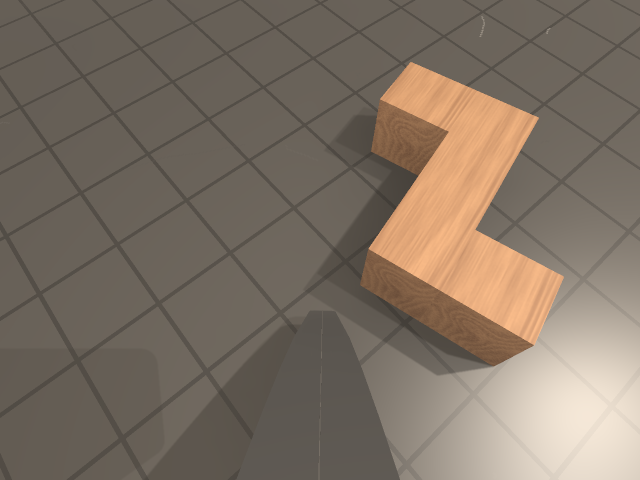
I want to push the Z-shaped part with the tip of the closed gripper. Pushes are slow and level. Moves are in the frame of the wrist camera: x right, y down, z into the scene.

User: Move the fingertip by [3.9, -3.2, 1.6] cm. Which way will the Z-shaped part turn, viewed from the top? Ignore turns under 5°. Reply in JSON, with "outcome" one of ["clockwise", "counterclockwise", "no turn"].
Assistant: {"outcome": "no turn"}

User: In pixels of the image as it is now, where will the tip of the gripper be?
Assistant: [428, 223]

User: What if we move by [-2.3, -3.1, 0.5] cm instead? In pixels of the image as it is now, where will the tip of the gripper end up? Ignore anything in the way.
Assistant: [254, 224]

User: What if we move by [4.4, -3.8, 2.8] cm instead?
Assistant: [433, 208]
